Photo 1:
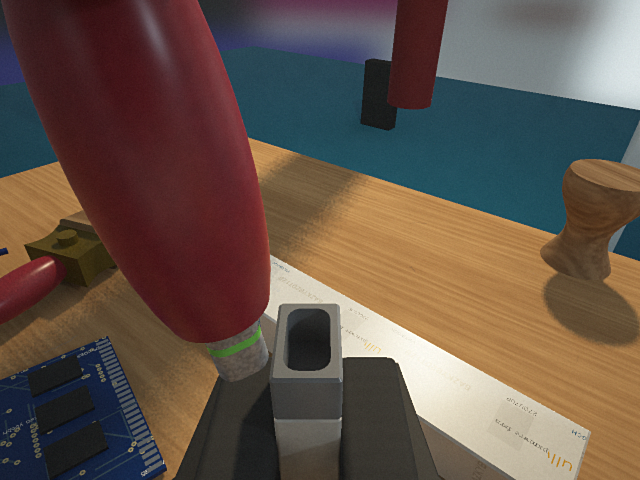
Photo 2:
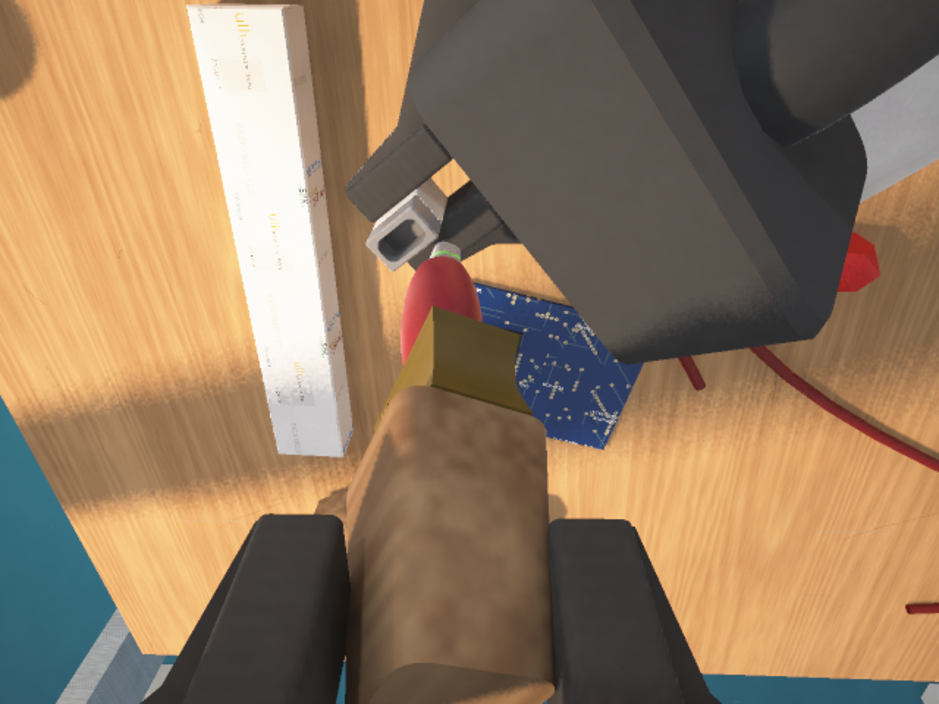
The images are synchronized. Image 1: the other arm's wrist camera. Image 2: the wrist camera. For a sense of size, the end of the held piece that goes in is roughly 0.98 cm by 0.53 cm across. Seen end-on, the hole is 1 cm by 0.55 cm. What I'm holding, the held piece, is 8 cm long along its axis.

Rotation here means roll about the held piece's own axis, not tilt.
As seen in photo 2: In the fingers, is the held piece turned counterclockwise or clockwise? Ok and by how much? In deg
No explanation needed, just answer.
clockwise, 23°
